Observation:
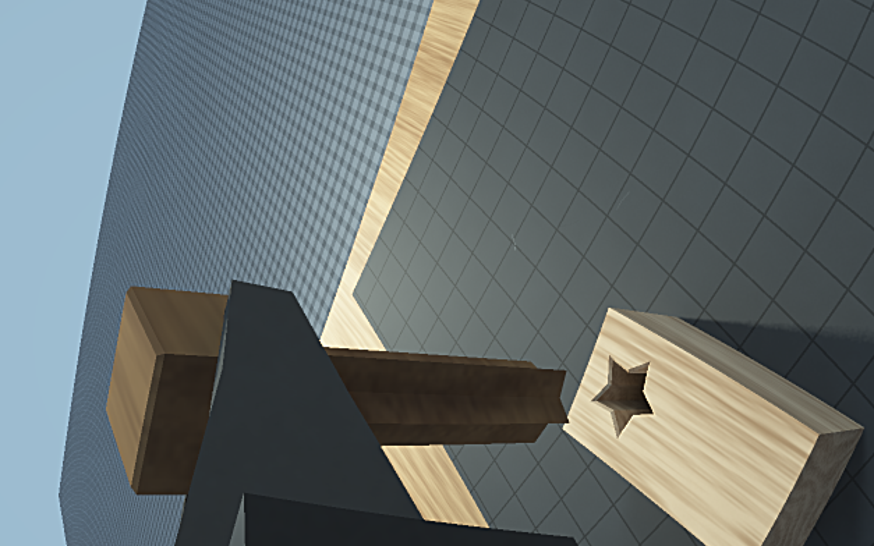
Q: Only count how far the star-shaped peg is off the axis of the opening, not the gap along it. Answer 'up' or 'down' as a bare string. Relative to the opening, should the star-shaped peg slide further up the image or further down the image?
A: up
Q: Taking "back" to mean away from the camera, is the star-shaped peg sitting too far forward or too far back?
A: too far forward
